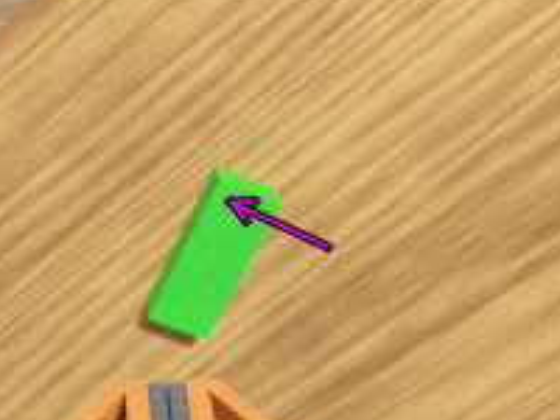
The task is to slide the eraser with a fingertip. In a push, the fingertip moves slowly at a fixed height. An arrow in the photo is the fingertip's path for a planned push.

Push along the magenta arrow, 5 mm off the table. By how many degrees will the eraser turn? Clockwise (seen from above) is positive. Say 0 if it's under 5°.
-41
